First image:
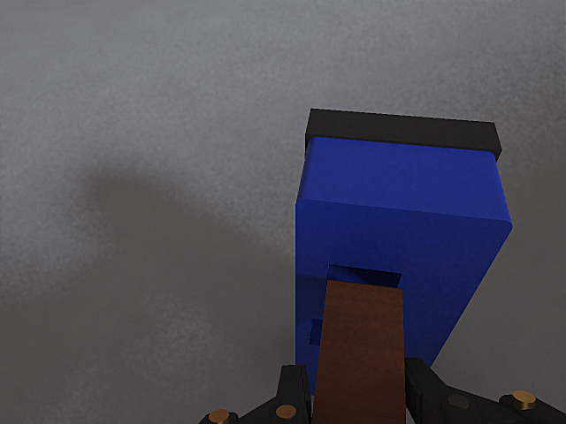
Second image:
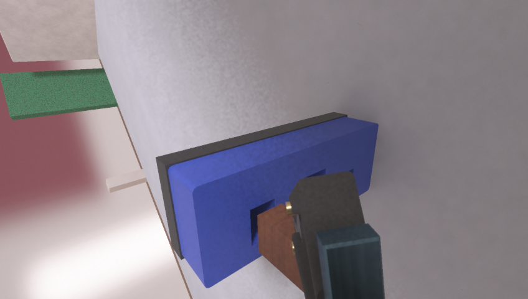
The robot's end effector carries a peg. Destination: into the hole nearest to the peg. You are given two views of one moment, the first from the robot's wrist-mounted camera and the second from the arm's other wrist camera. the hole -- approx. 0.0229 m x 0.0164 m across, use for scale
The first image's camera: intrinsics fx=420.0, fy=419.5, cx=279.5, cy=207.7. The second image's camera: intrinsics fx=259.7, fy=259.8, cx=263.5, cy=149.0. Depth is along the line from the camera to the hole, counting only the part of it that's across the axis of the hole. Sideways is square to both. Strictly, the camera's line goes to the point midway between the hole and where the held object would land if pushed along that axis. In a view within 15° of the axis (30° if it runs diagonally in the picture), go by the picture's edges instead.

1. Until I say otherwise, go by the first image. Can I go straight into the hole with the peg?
Yes. It's lined up and straight, so guide it straight in.

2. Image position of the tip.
(361, 295)

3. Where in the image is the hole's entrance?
(361, 283)

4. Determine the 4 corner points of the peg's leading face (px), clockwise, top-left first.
(331, 279), (397, 287), (390, 310), (328, 301)

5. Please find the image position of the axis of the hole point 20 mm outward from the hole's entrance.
(358, 339)

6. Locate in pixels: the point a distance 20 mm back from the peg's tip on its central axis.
(358, 354)

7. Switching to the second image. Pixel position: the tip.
(268, 226)

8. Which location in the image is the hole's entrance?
(263, 222)

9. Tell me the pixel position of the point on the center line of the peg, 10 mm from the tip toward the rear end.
(281, 236)

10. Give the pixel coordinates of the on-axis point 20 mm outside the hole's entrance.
(289, 242)

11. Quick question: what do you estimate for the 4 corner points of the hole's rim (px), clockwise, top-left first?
(250, 210), (274, 198), (274, 233), (251, 246)

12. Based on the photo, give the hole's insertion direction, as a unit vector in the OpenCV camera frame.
[-0.63, -0.27, 0.73]

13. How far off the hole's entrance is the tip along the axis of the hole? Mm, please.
5 mm

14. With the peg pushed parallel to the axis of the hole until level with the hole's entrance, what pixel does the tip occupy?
(262, 222)

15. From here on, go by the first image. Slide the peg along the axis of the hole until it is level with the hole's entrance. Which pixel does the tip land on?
(362, 282)
